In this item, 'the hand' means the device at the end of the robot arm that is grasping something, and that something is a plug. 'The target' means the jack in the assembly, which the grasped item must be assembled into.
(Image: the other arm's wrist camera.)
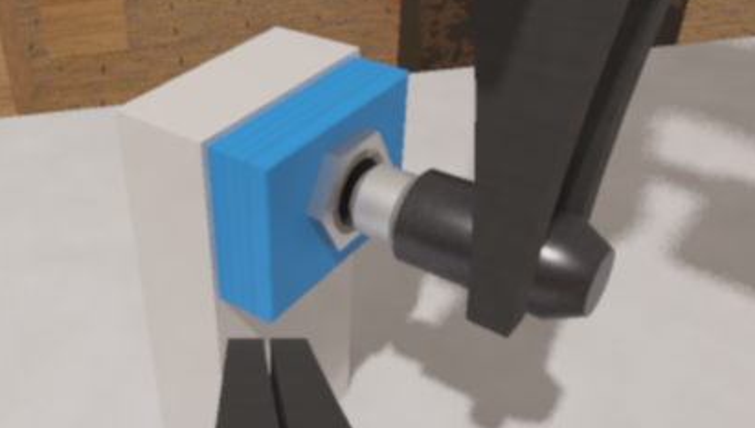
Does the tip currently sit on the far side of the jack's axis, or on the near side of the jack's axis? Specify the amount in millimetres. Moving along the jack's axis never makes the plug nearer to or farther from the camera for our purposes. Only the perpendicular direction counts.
1.8 mm to the near side
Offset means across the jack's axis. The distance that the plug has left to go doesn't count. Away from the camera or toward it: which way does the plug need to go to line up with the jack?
away
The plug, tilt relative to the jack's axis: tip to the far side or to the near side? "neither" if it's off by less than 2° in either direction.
neither
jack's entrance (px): (358, 191)
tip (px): (364, 195)
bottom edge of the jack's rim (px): (345, 225)
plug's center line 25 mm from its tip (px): (464, 232)
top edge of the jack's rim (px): (371, 157)
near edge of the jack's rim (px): (342, 185)
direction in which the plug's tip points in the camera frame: [-0.75, -0.33, 0.57]
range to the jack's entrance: 19.1 cm
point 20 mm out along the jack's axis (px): (435, 220)
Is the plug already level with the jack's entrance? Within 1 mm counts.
no
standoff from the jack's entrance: 2.5 mm
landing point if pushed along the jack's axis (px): (355, 191)
